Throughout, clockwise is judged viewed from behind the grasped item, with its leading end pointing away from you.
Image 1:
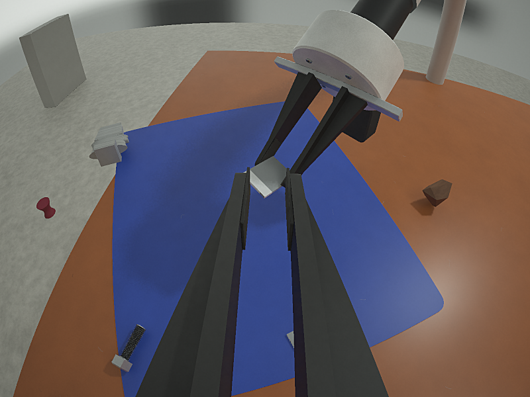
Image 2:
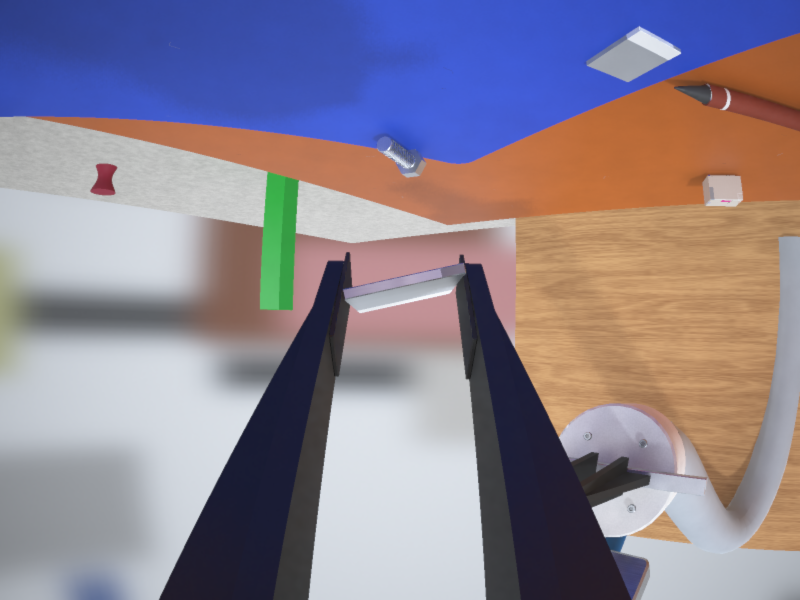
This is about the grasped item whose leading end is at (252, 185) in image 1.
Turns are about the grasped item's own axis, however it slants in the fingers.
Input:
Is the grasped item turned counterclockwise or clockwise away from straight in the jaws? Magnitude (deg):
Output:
counterclockwise, 14°
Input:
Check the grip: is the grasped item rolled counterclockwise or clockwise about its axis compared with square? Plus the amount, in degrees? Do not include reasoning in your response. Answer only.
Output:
counterclockwise, 14°
